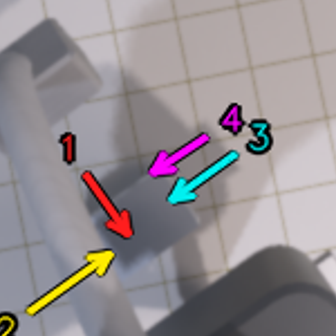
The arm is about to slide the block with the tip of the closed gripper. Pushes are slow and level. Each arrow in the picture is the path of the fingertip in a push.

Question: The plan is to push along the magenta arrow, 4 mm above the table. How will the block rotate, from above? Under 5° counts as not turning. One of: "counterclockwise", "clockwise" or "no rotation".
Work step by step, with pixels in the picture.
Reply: The push goes from (205, 137) to (153, 171).
In the picture, it goes mostly left.
The center of mass is at (139, 223).
The push's line passes above the center of mass.
Pushing left, above the center of mass, turns it counterclockwise.
Answer: counterclockwise
